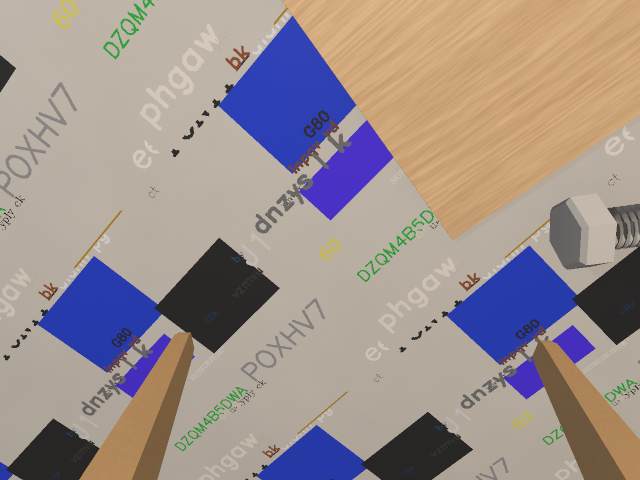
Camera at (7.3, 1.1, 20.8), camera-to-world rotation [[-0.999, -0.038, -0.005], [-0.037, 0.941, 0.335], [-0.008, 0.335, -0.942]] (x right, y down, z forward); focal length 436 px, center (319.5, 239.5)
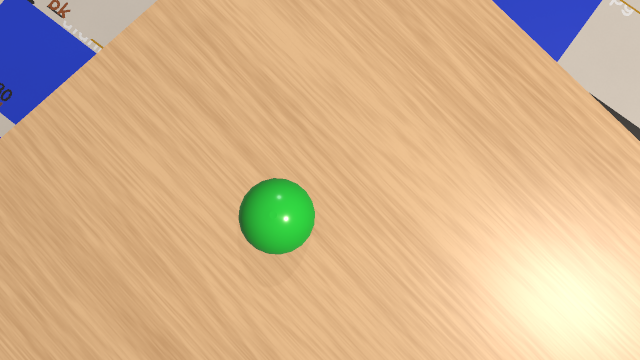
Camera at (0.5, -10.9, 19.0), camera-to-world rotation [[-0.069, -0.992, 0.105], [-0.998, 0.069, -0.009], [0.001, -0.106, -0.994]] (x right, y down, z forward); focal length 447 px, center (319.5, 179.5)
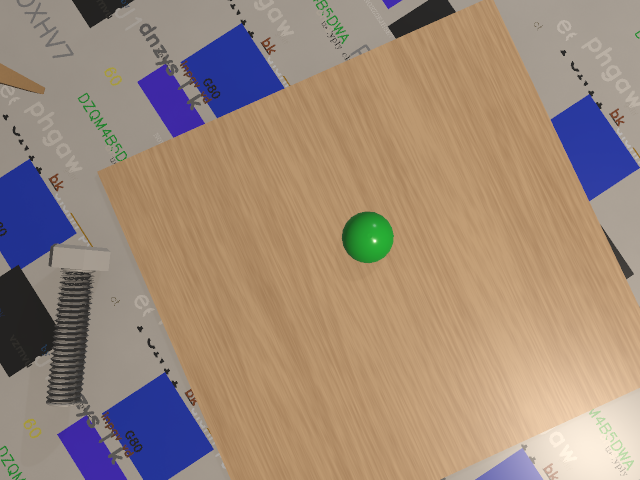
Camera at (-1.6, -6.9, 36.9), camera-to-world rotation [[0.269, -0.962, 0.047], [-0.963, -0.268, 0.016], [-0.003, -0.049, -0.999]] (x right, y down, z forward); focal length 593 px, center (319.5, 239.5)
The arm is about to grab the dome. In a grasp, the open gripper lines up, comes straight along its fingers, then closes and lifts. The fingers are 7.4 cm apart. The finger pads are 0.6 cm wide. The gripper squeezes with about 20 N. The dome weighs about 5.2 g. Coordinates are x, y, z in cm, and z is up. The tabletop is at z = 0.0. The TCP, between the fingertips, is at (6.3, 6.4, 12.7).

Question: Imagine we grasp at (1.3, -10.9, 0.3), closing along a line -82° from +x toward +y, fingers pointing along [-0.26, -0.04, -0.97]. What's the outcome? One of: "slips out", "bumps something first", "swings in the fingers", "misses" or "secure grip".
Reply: secure grip
